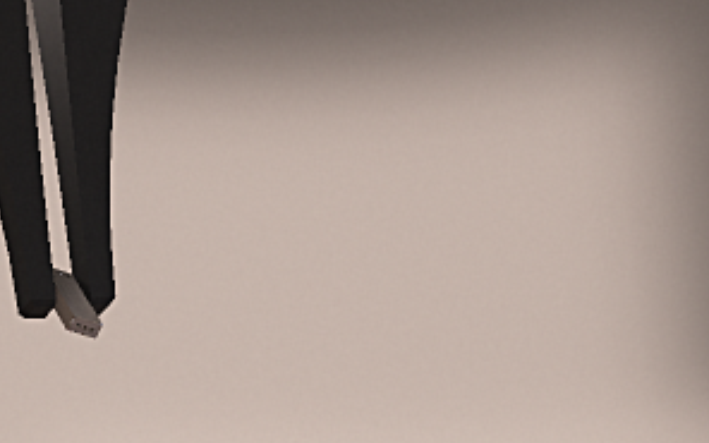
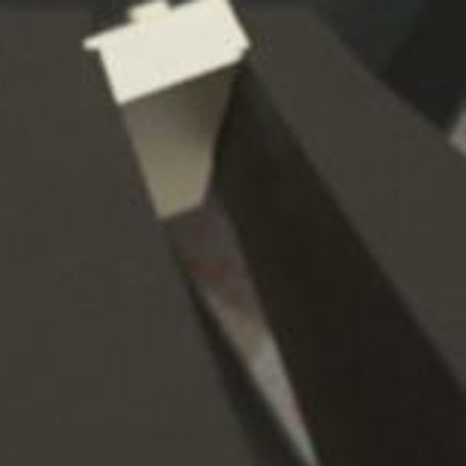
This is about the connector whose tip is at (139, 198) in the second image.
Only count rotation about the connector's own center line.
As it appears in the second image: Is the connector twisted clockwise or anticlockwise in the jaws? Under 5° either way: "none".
Anticlockwise

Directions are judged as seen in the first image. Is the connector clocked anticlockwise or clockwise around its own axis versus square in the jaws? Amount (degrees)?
21° clockwise

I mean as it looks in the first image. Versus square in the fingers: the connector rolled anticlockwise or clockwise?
Clockwise

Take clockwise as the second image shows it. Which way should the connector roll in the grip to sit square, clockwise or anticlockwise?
Clockwise
